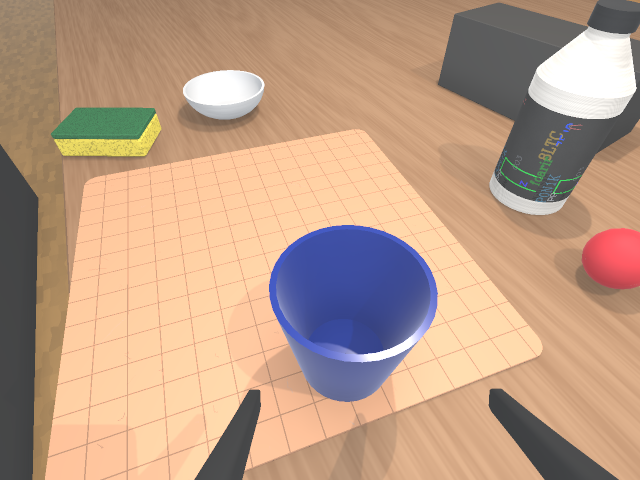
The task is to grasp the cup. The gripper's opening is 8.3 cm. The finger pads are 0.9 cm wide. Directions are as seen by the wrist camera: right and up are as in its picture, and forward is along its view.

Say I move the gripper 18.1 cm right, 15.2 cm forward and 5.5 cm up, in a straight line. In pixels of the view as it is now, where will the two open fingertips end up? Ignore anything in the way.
(526, 243) and (633, 243)

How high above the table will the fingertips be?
1.9 cm

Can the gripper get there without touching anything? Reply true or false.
false
